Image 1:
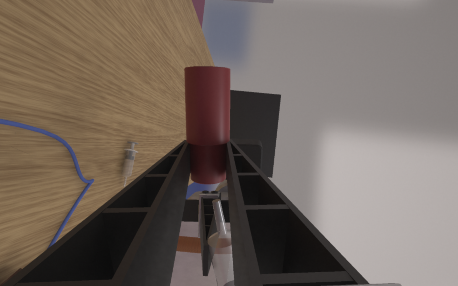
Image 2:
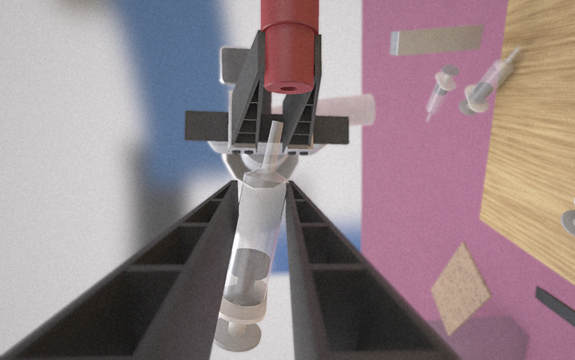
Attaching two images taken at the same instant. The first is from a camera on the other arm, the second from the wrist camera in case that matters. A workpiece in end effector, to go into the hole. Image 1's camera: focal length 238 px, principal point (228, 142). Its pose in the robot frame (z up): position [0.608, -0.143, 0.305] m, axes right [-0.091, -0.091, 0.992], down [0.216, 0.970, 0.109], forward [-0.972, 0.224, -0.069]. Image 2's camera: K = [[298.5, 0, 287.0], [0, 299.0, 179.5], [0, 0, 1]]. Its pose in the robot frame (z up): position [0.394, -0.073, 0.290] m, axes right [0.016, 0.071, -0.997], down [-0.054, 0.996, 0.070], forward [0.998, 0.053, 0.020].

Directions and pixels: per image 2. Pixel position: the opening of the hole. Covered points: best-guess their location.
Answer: (289, 88)

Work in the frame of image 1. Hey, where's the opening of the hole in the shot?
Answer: (208, 177)

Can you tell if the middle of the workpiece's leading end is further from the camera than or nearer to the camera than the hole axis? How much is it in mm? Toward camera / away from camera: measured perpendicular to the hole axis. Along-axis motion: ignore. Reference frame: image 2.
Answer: further, 1 mm

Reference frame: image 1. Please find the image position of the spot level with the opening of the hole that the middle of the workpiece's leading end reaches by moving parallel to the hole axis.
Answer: (216, 178)

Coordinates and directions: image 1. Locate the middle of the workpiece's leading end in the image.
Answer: (216, 200)

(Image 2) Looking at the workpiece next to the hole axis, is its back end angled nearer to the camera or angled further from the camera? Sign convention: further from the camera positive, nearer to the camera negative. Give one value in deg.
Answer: 3

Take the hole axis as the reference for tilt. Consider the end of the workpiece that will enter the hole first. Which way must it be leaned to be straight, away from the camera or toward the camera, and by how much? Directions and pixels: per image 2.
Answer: Away from the camera, 3°

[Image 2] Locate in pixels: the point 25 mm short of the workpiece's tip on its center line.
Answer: (264, 190)

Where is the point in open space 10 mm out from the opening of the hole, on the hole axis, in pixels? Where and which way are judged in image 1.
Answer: (208, 196)

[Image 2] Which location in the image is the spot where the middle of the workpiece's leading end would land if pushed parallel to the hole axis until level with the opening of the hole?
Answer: (278, 89)

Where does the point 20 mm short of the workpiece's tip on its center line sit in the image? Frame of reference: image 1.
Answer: (223, 237)

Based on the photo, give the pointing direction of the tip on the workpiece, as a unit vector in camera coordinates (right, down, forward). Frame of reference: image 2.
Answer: [0.20, -0.97, -0.11]

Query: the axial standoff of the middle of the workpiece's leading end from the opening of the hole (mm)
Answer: 11 mm

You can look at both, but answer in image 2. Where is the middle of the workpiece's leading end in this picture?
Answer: (277, 121)

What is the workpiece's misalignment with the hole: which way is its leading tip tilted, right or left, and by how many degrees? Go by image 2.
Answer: Right, 11 degrees

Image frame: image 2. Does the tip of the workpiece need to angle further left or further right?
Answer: Further left

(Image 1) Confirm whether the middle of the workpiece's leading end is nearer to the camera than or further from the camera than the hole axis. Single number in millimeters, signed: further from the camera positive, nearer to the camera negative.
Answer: -1
